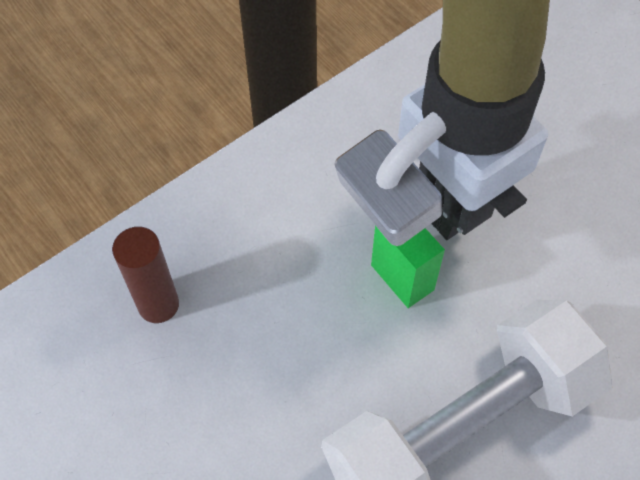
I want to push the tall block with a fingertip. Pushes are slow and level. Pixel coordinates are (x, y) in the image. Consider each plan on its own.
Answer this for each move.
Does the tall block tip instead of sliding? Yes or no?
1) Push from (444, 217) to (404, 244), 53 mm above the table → Yes
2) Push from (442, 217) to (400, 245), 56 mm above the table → Yes
